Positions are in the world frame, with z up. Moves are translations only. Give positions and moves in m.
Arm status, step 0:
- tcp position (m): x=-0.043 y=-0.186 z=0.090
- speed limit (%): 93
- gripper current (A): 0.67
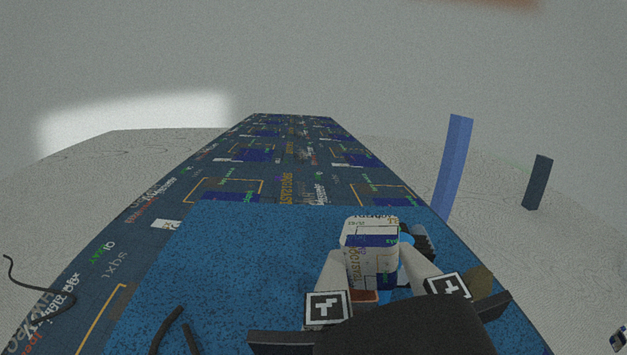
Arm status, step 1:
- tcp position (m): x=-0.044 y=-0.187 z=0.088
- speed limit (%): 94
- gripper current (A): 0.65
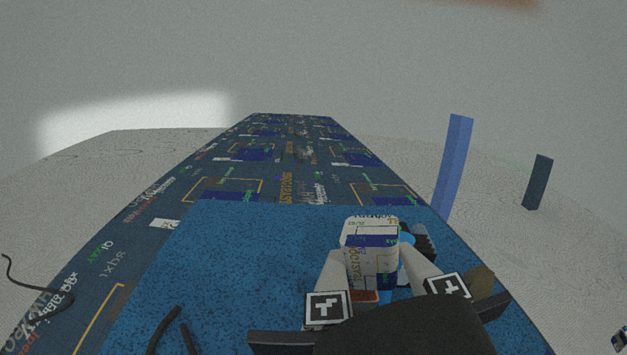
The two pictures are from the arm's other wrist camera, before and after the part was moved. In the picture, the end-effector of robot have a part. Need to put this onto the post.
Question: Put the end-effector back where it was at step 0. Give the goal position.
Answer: x=-0.043 y=-0.186 z=0.090
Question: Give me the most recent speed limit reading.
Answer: 94%
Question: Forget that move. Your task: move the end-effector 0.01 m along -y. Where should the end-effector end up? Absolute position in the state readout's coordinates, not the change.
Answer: x=-0.044 y=-0.197 z=0.088
